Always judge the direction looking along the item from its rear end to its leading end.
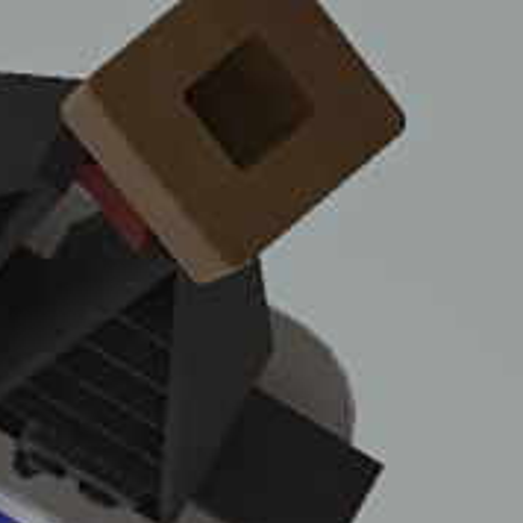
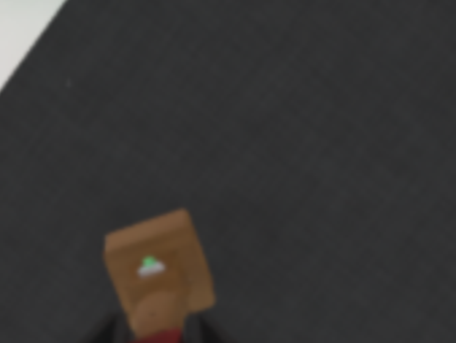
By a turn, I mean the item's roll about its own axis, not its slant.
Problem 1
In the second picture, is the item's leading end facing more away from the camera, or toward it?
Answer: away
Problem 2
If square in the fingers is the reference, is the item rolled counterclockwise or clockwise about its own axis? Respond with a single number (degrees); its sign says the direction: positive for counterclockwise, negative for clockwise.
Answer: 19.6
